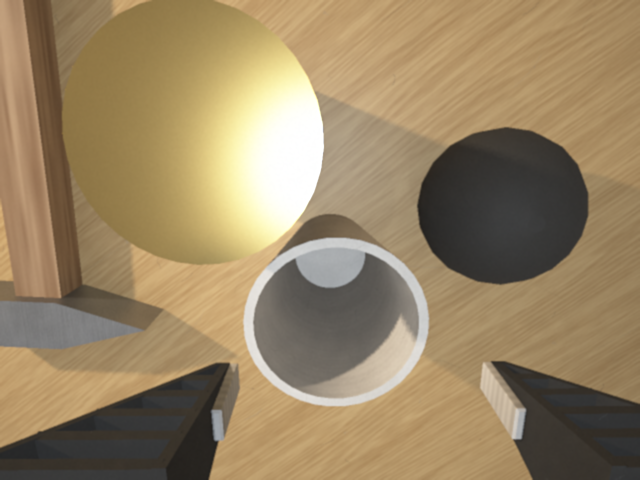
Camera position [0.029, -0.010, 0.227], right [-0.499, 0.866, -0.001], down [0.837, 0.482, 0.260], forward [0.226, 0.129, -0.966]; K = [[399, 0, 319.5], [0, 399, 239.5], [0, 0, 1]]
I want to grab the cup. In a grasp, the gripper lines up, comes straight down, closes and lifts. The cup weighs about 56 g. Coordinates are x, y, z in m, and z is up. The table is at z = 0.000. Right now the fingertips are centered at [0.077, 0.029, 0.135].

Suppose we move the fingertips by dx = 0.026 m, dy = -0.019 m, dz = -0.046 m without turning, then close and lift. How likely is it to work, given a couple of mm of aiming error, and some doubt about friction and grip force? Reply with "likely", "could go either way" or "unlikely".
likely
